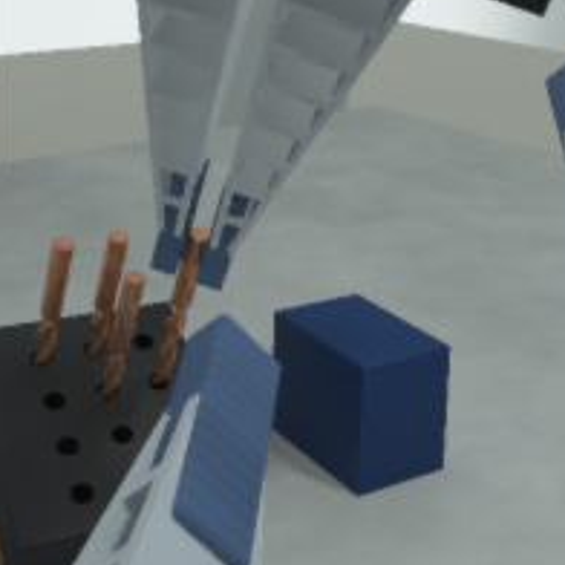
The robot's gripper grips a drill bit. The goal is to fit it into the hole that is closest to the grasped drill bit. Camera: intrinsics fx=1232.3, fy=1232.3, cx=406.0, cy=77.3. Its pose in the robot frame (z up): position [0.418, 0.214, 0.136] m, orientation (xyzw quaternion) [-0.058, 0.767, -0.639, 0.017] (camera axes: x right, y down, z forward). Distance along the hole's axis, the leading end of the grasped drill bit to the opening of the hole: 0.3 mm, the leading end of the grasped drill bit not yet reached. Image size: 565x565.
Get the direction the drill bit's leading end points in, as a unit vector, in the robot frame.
[0.30, -0.43, -0.85]

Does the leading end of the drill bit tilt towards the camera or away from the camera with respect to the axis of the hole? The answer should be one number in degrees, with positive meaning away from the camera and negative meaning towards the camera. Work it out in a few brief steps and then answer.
Leading end at (159, 379)
50 mm back along its center line: (193, 259)
If it were straight, that would be at (195, 251)
The difference has a component of 7.7 px towards the camera
At about 2.93 px/mm, that's 7.7 / 2.93 = 2.6 mm
Its rear end leans asin(2.6 / 50) = 3° that way, so its leading end points away from the camera
Answer: 3

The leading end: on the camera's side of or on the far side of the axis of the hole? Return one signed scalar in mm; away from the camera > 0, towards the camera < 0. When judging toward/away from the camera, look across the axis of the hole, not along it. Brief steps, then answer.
Leading end at (159, 379), hole at (158, 381)
Gap along the axis ≈ 0.3 mm
Pushed straight in, it lands at (159, 379)
Its miss has a component of 2.1 px away from the camera
Scale that way ≈ 2.99 px/mm
Offset = 2.1 / 2.99 = 0.7 mm
Answer: 0.7

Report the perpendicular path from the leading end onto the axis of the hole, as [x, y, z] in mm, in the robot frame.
[0.0, 0.7, -0.3]
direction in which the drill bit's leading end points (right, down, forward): [-0.29, 0.74, 0.61]
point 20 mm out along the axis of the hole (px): (171, 333)
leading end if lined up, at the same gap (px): (158, 381)
